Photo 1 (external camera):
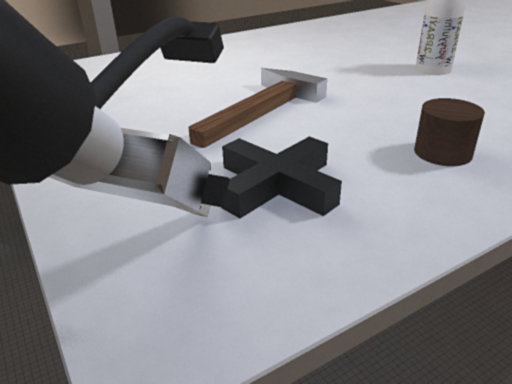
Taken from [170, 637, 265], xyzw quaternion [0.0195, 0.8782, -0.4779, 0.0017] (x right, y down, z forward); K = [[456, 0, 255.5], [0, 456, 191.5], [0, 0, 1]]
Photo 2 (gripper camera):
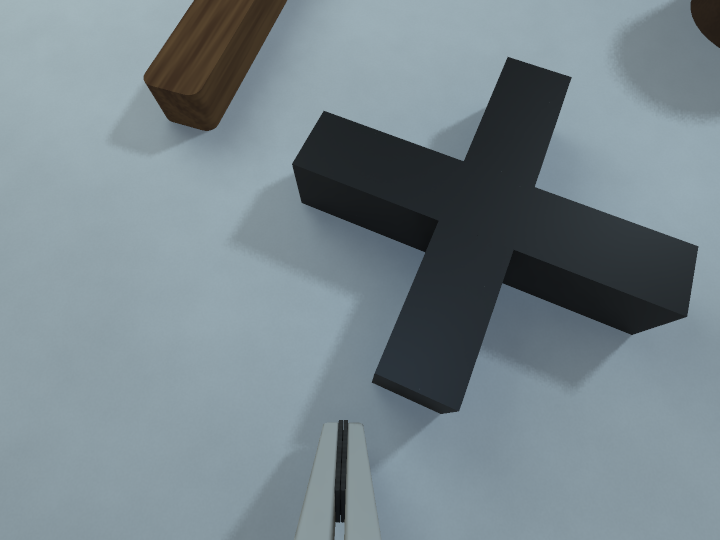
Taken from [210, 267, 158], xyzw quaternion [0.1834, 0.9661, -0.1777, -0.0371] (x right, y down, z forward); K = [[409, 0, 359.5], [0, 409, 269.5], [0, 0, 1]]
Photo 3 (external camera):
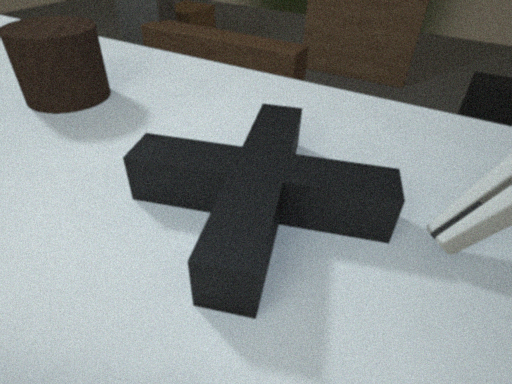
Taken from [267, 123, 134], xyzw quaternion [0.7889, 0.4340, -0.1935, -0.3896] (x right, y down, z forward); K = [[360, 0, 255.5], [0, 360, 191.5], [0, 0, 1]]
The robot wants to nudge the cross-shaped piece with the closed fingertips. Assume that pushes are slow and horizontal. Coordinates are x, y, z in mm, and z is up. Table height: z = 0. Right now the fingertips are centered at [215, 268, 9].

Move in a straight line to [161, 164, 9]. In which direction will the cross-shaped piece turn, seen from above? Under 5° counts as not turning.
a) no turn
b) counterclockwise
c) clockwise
c
